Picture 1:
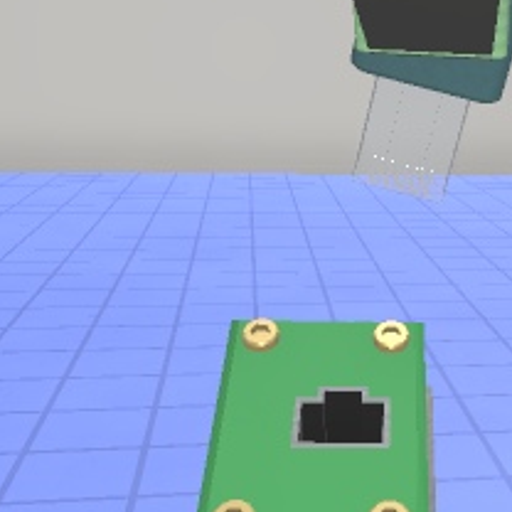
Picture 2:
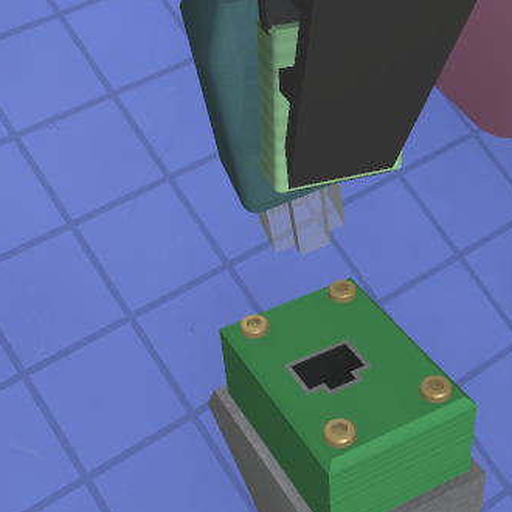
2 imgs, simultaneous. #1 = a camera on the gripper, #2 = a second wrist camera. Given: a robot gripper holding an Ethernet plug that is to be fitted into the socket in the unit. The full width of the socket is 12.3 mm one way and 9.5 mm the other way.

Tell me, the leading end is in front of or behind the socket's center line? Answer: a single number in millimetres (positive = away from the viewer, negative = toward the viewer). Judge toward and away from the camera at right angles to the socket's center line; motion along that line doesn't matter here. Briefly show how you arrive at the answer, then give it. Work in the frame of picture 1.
Picture 1: leading end at (398, 183), socket at (341, 422)
Picture 2: leading end at (302, 224), socket at (327, 366)
Let g be the gap along the axis, d the offset away from picture 1's camera, and s the offset to the right in picture 1
s ≈ 7.4 mm
In picture 1 it looks 29.4 mm out along the axis: 0.61 g + 0.79 d - 0.03 s = 29.4
In picture 2 it looks 22.2 mm out along the axis: 0.72 g - 0.61 d - 0.35 s = 22.2
Solving: g = 40.0 mm, d = 6.6 mm
=> +6.6
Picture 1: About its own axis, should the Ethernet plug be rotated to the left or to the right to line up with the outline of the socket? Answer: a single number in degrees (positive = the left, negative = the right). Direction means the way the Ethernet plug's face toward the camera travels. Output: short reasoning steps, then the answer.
Across its leading end, its midline runs from (354, 172) to (442, 194)
Matched to the socket, that would run from (354, 174) to (442, 192)
So it's rolled about 8° to the left
=> -8
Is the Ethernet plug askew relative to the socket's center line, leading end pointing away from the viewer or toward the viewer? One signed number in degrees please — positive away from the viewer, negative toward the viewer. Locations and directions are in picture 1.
-15
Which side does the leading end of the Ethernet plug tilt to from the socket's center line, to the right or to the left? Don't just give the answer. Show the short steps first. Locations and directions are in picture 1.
Leading end at (398, 183)
10 mm back along its center line: (417, 111)
If it were straight, that would be at (401, 119)
The difference has a component of 16.9 px to the right
At about 8.17 px/mm, that's 16.9 / 8.17 = 2.1 mm
Its back end leans asin(2.1 / 10) = 12° that way, so its leading end points to the left
=> left
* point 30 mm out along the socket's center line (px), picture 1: (339, 275)
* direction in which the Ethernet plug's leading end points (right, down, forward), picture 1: [-0.25, 0.89, 0.39]
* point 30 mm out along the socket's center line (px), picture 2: (323, 240)
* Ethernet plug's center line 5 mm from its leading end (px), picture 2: (298, 205)
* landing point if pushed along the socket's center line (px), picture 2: (311, 401)
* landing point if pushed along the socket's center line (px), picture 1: (391, 388)
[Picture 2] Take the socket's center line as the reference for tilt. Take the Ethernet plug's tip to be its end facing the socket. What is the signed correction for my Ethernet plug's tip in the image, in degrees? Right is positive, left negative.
-3°
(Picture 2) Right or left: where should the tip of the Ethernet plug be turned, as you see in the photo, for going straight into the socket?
left
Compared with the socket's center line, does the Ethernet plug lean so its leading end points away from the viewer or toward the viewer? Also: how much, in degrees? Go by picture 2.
away, 19°
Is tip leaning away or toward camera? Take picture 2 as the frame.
away
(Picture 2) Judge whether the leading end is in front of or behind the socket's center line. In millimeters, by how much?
in front, 9.2 mm
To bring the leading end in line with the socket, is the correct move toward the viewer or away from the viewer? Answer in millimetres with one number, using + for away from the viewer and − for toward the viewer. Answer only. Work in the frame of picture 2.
+9.2
